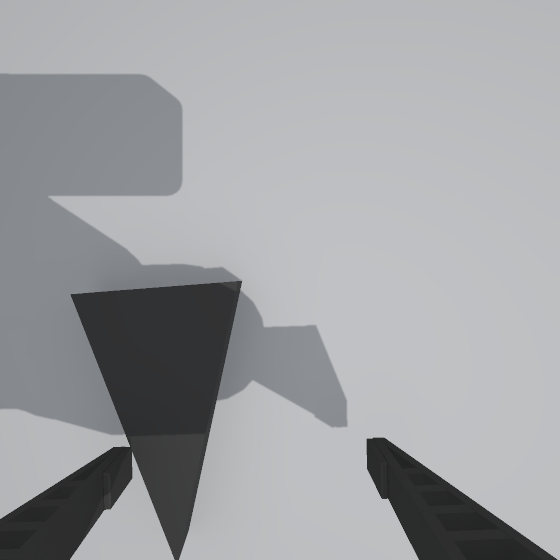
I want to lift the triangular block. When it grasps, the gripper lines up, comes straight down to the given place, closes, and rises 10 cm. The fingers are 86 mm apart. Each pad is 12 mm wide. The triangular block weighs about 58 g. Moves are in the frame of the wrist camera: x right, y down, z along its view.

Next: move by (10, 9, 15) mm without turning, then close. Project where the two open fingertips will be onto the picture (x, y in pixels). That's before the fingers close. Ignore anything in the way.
(171, 466) and (381, 458)

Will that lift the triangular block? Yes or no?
No

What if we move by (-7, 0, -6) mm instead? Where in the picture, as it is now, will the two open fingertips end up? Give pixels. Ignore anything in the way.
(105, 471) and (351, 462)
